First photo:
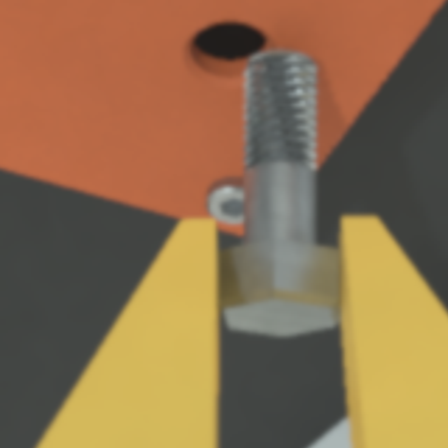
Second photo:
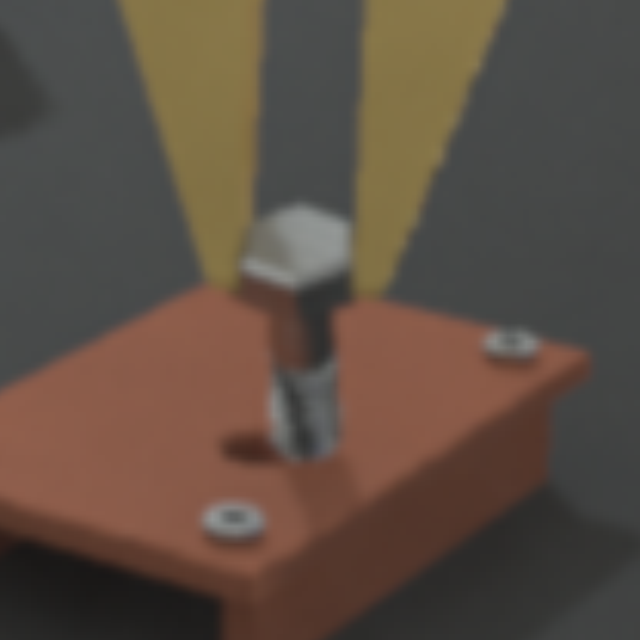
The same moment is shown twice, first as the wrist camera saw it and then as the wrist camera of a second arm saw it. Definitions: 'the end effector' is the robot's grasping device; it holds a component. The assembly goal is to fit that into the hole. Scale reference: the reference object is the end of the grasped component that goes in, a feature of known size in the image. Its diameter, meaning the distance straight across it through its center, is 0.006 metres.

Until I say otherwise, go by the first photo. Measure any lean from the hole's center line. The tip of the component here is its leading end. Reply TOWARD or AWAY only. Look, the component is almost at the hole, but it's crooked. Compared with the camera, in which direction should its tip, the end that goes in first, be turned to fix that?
AWAY

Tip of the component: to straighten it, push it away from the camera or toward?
Away

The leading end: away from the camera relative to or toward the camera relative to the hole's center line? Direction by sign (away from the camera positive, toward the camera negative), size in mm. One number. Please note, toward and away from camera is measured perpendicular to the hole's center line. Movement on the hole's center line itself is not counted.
0.1
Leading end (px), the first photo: (280, 63)
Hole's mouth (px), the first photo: (230, 55)
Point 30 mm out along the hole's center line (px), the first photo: (232, 357)
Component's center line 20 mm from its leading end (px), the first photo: (279, 295)
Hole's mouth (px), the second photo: (259, 447)
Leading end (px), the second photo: (307, 440)
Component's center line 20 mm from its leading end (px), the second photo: (298, 258)
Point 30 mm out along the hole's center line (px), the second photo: (266, 117)
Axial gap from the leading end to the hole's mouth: 1.0 mm
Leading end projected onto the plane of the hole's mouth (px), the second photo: (307, 450)
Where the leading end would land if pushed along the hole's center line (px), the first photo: (280, 55)

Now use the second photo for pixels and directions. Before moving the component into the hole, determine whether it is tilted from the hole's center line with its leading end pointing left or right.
Right

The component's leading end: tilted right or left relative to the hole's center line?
Right
